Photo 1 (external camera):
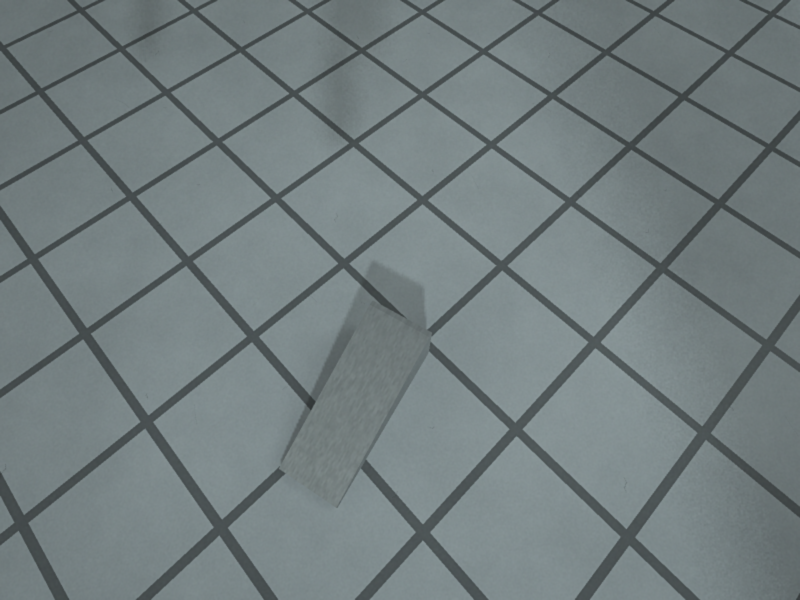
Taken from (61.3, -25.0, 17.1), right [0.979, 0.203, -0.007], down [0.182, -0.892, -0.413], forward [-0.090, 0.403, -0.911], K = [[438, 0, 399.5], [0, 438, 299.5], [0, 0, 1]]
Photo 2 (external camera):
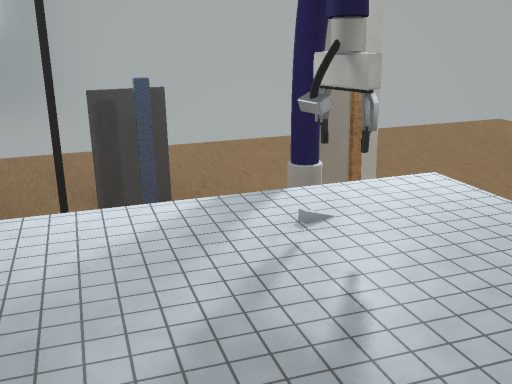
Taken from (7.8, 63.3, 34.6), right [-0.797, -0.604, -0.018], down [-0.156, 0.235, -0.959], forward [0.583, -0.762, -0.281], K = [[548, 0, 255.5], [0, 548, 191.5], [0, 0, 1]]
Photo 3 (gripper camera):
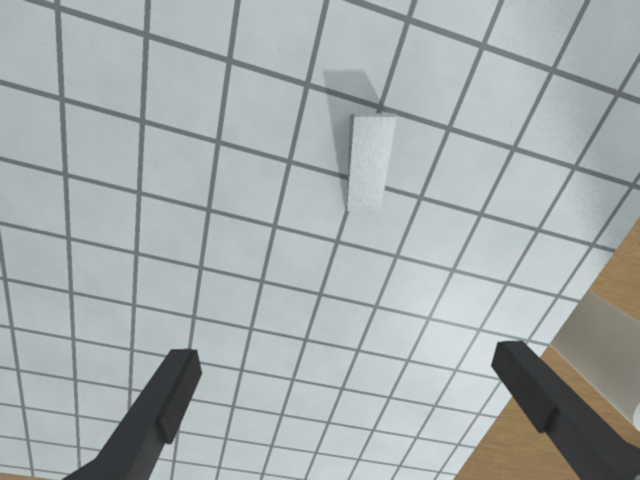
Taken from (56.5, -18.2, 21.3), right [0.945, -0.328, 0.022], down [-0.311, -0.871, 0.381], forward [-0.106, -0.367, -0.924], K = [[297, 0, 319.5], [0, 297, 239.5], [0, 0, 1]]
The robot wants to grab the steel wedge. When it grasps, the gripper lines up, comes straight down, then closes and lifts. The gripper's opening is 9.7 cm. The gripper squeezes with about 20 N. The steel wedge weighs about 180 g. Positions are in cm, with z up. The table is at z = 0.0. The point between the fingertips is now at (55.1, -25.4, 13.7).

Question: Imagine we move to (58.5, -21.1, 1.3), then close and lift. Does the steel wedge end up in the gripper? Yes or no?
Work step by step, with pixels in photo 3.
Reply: Open fingertips: (283, 153) and (431, 150)
Their height above the table: 1.3 cm
Way in: clear.
The fingers overlap it by 0.7 cm from their tips.
Width at the pads: 2.4 cm
Once gripped, the pads press on it head-on.
Weight: about 180 g
Center of mass: (368, 153), 0.2 cm horizontally from the middle of where it's gripped
The pads can hold that.
Answer: Yes
